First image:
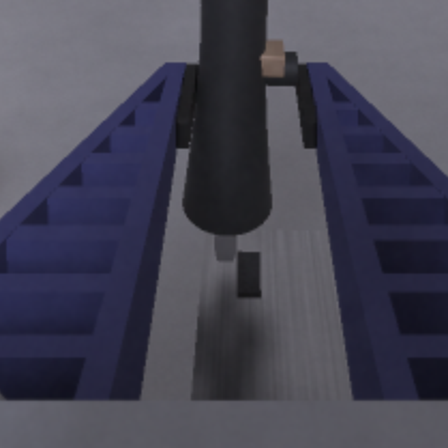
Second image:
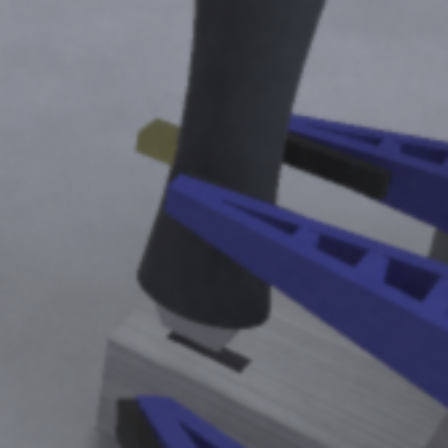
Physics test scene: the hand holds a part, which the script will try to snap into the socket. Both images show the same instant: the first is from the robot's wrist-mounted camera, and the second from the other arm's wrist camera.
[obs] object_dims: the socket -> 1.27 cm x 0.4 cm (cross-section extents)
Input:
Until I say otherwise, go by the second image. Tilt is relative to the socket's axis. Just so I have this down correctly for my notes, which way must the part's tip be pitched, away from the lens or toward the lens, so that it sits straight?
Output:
Away
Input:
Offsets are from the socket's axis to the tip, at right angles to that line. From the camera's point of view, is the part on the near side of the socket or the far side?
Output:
The near side.
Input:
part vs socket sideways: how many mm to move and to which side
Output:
2.4 mm, right
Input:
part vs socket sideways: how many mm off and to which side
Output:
2.4 mm, left
